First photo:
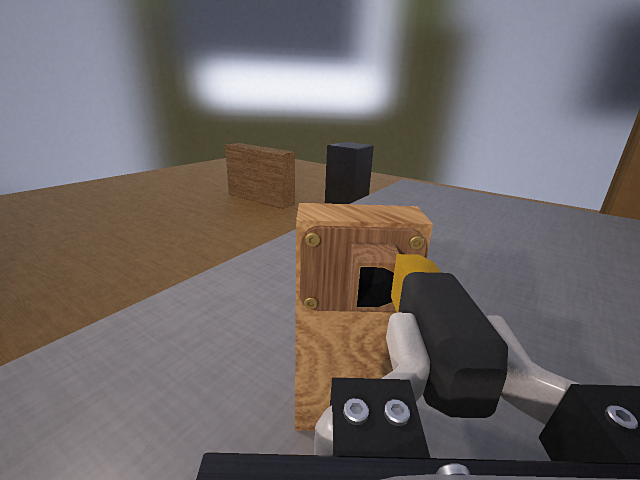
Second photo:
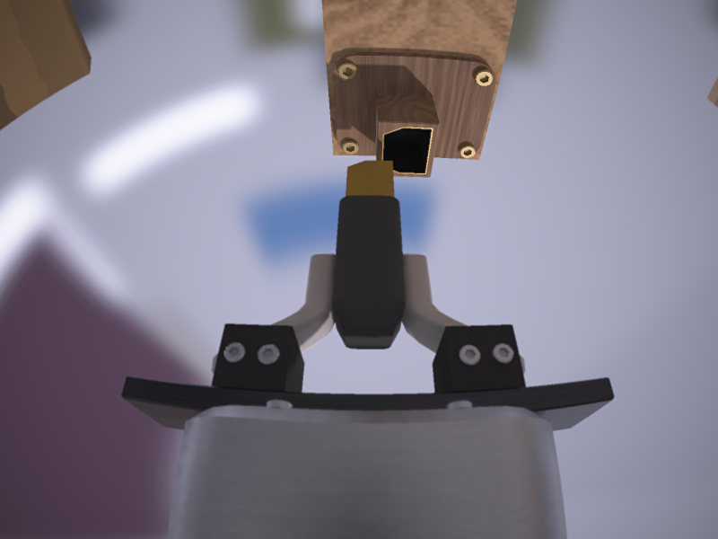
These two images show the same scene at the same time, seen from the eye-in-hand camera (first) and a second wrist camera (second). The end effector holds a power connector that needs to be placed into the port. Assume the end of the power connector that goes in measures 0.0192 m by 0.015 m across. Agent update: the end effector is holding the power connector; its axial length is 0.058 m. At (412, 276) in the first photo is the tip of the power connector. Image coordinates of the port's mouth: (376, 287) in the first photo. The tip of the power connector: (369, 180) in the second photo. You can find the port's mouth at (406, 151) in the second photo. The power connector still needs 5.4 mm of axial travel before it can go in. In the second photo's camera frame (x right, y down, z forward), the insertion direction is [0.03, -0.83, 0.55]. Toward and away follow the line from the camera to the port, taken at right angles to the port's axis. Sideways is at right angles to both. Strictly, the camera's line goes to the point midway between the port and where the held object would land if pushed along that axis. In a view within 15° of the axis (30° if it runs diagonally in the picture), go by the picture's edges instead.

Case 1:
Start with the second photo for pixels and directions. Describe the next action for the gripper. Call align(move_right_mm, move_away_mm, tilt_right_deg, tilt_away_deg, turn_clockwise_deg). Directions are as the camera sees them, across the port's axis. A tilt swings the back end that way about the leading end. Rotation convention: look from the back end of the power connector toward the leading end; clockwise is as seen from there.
align(13.0, -8.2, 0, -1, 0)
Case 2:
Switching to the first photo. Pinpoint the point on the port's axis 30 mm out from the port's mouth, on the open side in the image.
(391, 334)
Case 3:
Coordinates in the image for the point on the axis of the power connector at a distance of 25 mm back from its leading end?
(431, 313)
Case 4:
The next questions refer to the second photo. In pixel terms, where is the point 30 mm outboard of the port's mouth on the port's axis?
(412, 216)
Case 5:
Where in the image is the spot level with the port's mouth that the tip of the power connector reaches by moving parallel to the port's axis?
(369, 170)
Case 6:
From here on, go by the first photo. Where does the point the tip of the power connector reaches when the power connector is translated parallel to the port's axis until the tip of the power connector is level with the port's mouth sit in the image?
(408, 269)
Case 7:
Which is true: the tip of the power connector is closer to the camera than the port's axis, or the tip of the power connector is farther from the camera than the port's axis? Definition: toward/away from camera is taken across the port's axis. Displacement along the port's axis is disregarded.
Closer
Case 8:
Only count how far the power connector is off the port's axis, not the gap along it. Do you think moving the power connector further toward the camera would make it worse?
Yes
